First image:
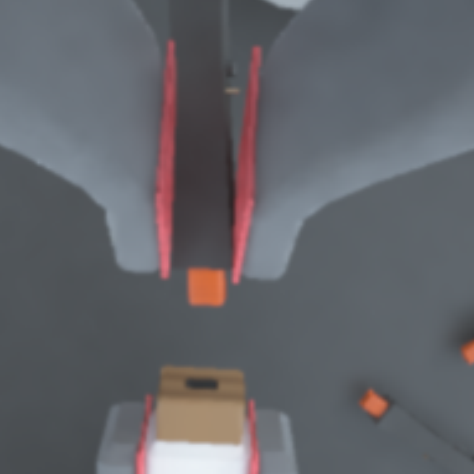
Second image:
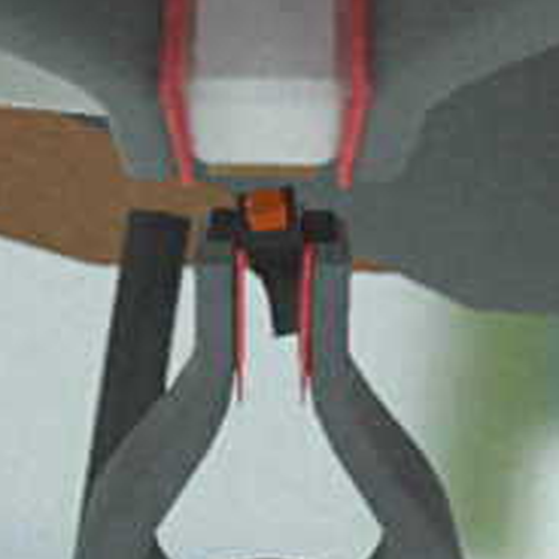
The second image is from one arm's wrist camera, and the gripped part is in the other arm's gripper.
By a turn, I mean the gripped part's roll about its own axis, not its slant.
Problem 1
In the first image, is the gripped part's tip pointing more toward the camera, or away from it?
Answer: Away
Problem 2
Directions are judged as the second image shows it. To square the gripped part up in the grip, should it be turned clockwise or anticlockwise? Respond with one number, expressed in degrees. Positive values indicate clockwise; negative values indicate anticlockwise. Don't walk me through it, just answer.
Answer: 8
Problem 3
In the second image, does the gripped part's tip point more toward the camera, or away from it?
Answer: Toward
